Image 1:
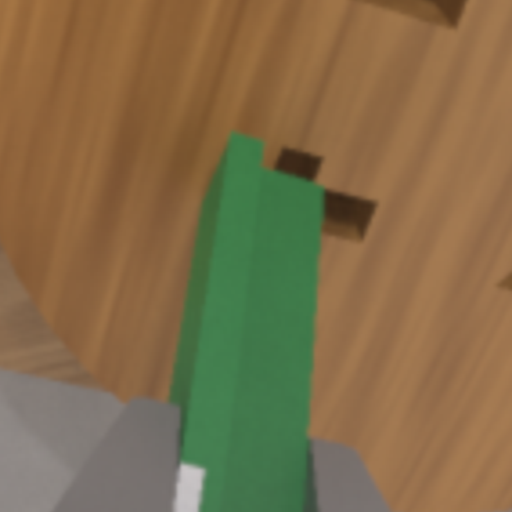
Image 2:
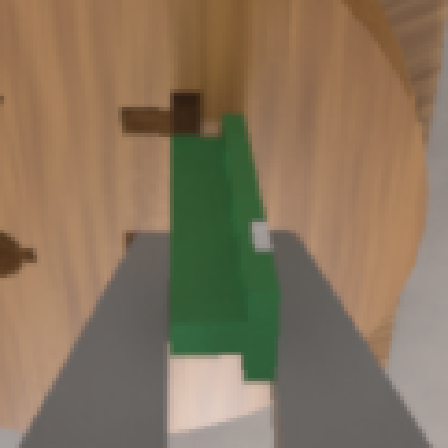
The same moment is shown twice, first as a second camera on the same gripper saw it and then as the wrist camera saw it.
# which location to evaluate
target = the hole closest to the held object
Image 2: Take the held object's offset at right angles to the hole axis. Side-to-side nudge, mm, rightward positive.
-8 mm
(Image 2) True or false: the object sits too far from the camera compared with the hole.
True
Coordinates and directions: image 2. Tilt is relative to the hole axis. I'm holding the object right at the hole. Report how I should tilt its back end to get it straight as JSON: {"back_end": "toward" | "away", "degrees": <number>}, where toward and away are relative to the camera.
{"back_end": "away", "degrees": 19}
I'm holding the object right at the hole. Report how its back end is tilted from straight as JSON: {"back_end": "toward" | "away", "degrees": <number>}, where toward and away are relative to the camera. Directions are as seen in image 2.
{"back_end": "toward", "degrees": 19}
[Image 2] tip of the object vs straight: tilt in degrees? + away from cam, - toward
+19°
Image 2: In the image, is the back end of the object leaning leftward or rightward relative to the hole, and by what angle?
Rightward, 2°
